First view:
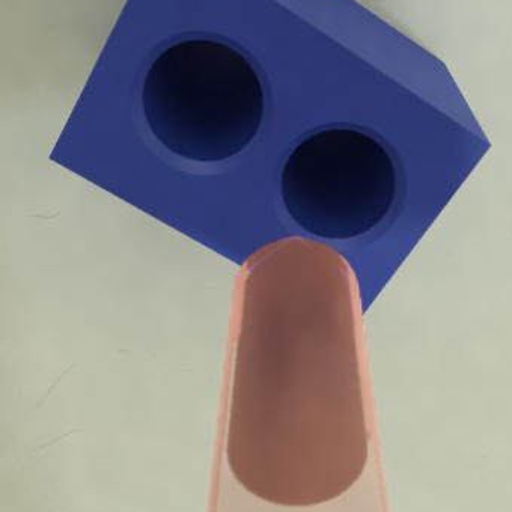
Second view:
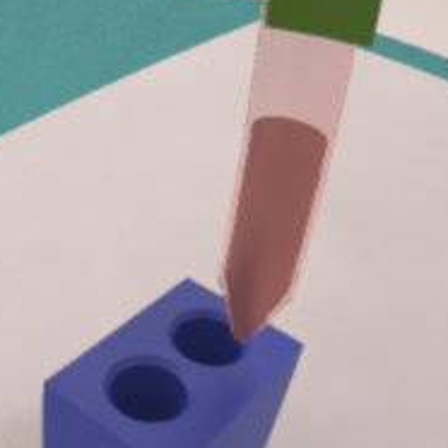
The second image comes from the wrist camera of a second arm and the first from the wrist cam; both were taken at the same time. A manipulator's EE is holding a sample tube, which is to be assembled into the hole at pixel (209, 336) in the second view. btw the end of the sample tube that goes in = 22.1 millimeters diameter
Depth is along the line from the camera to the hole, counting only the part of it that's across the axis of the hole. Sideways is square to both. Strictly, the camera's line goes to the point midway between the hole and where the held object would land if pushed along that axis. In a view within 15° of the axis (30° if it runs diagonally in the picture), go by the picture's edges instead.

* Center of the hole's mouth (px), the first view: (338, 189)
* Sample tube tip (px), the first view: (295, 249)
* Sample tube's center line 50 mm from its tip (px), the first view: (296, 392)
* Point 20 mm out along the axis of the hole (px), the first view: (343, 230)
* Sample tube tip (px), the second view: (242, 336)
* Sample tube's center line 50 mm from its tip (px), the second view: (279, 185)
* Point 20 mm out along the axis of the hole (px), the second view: (221, 285)
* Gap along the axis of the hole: 1.0 cm
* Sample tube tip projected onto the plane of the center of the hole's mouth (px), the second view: (235, 359)
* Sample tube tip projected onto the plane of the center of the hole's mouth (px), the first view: (295, 229)
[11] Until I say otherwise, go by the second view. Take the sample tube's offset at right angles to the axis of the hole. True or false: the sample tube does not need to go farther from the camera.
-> False
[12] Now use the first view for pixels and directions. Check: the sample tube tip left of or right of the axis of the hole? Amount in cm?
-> Left, 0.9 cm
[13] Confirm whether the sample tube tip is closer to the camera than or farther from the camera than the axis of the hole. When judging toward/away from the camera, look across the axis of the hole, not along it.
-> Farther
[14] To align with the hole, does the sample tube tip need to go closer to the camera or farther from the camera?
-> Closer
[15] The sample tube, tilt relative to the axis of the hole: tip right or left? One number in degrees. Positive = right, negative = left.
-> 0
